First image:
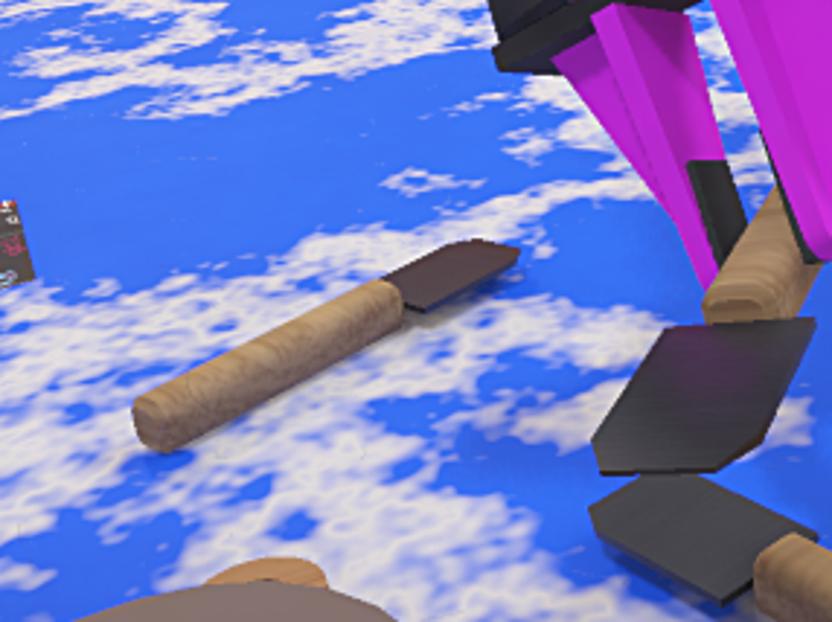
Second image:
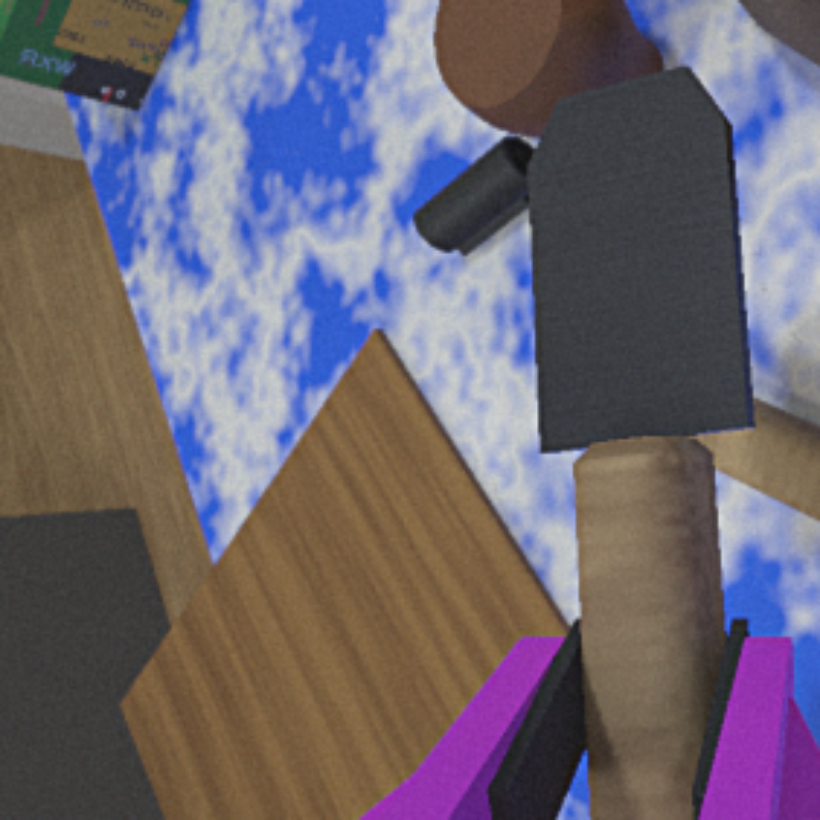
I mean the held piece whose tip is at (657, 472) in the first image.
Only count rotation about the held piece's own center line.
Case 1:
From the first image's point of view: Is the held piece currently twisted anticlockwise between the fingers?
No

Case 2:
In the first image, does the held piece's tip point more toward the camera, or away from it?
Toward

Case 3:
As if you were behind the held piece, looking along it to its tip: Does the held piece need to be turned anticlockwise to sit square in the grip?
No

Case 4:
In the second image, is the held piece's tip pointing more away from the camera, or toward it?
Away
